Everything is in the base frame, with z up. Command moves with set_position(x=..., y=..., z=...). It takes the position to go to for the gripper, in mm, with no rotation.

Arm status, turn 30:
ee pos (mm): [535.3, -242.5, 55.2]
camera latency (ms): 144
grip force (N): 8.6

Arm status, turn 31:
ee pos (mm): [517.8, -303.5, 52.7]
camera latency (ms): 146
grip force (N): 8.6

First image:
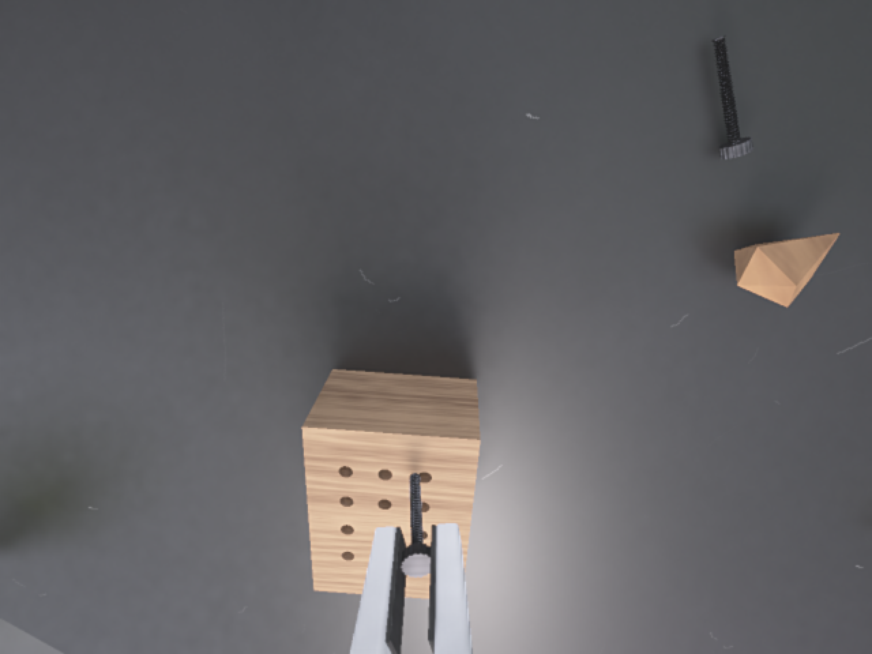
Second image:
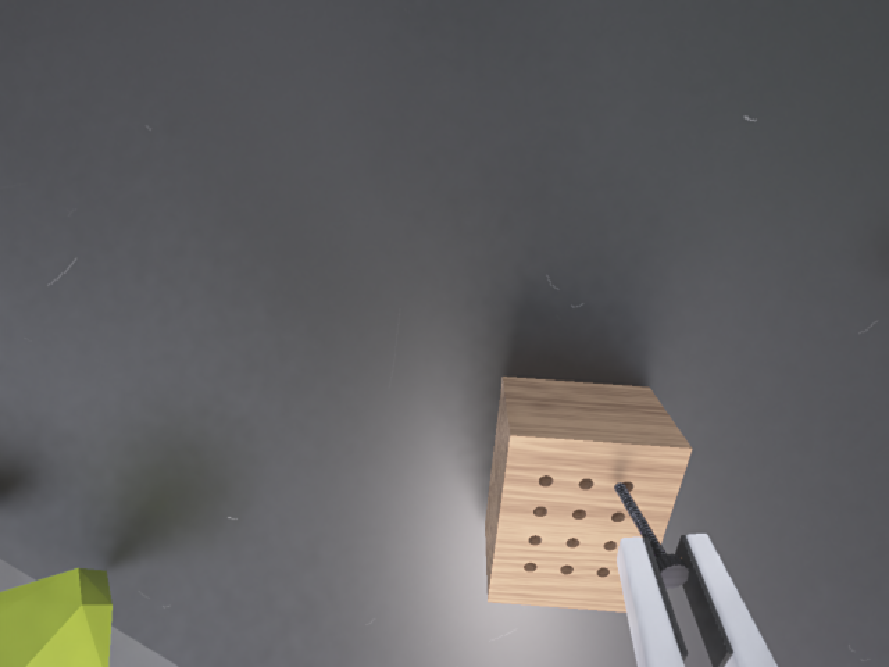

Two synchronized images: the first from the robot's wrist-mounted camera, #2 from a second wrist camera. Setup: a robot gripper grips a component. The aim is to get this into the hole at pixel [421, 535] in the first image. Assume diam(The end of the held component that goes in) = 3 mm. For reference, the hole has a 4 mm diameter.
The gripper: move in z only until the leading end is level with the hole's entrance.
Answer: set_position(x=517.8, y=-303.5, z=51.4)

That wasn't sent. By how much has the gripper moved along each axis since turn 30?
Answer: [-17.5, -61.0, -2.5]
